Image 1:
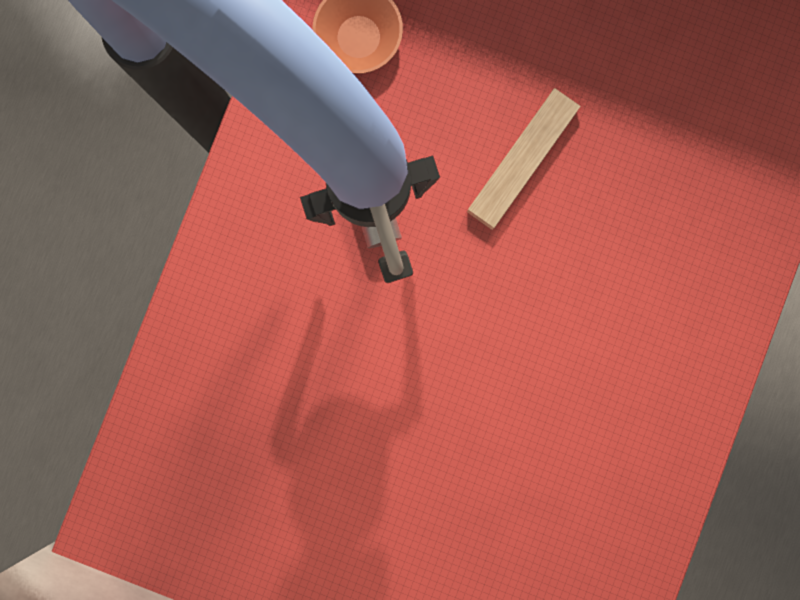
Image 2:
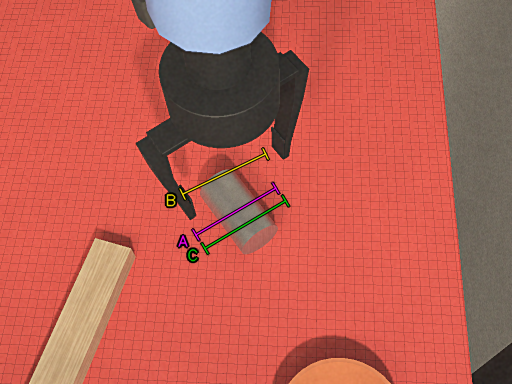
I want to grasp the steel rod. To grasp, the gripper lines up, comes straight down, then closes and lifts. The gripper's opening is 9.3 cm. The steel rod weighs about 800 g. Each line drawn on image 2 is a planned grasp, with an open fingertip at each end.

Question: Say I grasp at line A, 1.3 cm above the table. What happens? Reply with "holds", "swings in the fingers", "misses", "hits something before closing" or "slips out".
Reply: holds
